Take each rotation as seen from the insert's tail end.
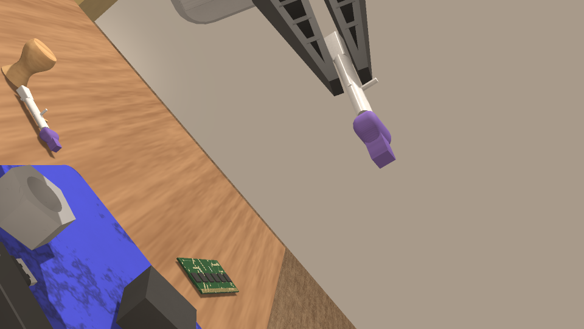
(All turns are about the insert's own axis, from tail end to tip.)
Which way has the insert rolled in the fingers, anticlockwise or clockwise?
clockwise

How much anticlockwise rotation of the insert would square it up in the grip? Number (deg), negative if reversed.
15
